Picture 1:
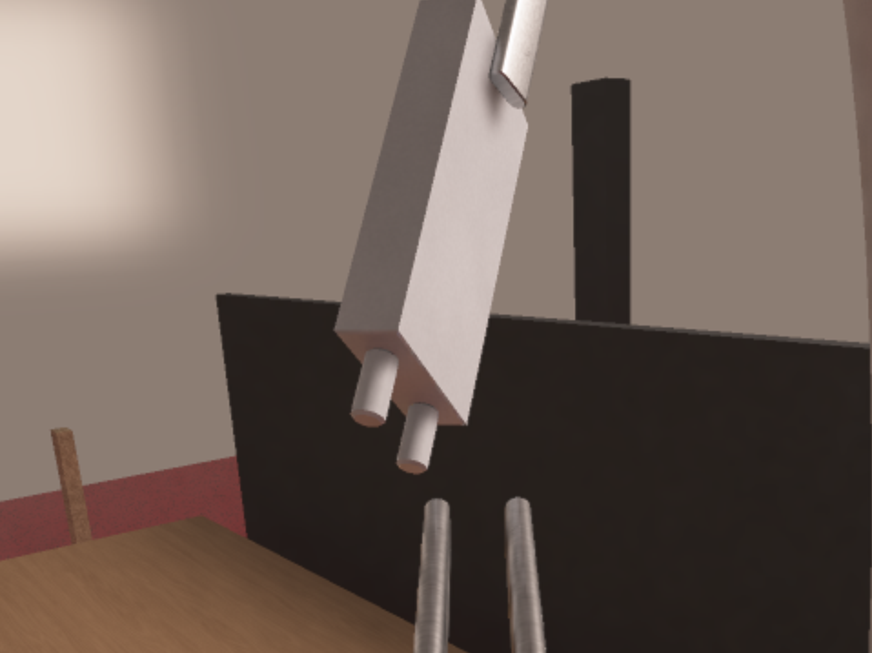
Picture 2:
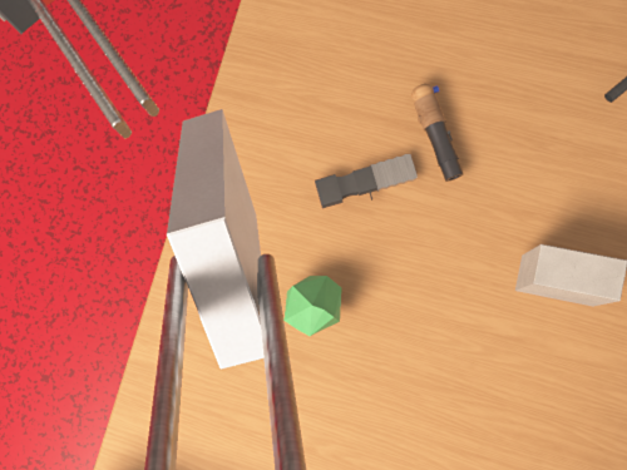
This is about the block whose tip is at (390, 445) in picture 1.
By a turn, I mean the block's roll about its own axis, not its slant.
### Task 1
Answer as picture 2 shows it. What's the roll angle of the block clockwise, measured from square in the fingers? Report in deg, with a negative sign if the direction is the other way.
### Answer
-17
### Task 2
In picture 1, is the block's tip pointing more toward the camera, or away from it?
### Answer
toward
